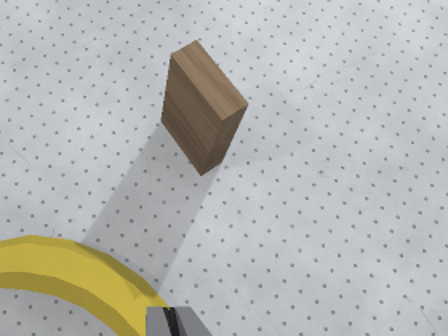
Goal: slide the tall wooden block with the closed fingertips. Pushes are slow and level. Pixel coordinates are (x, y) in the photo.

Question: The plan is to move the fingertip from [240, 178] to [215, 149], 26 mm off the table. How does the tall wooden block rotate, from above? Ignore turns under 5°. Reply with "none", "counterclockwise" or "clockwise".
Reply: none
